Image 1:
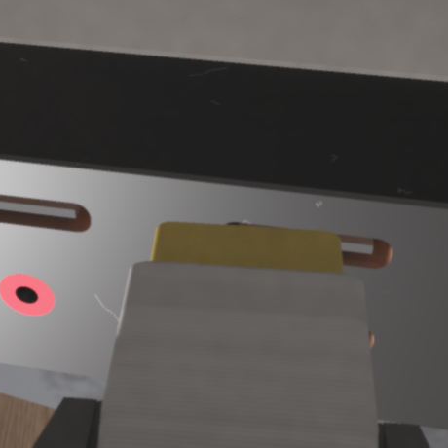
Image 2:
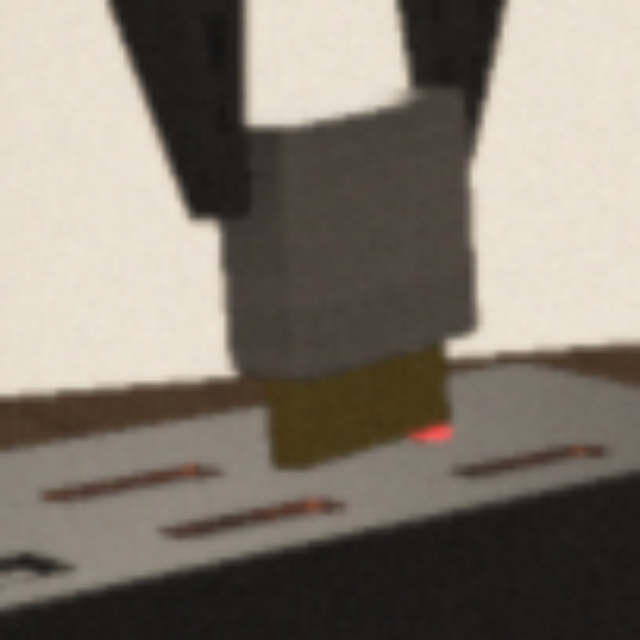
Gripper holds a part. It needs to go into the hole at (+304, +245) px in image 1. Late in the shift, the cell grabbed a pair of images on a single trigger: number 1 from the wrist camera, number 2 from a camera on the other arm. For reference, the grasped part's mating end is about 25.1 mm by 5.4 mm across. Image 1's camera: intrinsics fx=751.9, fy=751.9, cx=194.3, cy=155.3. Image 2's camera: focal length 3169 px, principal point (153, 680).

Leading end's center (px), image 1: (247, 238)
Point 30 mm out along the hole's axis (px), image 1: (290, 415)
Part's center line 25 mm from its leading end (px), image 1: (238, 403)
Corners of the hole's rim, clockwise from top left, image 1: (219, 220), (395, 240), (388, 270), (218, 249)
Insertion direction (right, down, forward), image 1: [0.17, -0.57, 0.80]
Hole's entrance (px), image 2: (255, 518)
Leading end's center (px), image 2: (362, 445)
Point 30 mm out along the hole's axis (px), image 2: (269, 233)
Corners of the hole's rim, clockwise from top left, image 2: (148, 530), (317, 496), (358, 507), (188, 542)
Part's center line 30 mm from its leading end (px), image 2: (343, 156)
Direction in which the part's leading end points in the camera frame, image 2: [0.08, 0.96, 0.28]
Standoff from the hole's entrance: 8.3 mm
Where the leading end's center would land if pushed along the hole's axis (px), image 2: (358, 522)
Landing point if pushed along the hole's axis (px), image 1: (254, 200)

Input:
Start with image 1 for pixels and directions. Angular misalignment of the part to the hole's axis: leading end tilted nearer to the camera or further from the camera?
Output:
Nearer

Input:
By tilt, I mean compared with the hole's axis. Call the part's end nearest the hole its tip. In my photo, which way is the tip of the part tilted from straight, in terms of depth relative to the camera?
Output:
Toward the camera

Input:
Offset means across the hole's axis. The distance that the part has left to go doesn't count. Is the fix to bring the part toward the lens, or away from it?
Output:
Away from the lens, 7.1 mm.

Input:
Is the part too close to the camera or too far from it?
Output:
Too close

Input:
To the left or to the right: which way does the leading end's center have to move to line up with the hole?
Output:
Right

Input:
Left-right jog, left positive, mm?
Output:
-8.1 mm

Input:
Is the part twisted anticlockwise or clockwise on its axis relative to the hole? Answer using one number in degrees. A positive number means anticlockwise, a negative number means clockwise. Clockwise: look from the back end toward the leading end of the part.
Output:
0.2

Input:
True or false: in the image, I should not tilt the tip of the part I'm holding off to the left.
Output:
True

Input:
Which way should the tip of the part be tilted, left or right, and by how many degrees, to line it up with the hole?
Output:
Right, 4.7 degrees

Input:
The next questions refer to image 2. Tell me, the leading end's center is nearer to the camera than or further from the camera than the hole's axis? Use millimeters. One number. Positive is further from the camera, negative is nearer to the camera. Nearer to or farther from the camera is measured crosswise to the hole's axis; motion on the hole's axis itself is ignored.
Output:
0.9

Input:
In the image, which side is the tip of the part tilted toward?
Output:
Right

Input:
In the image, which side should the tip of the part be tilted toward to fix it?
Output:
Left
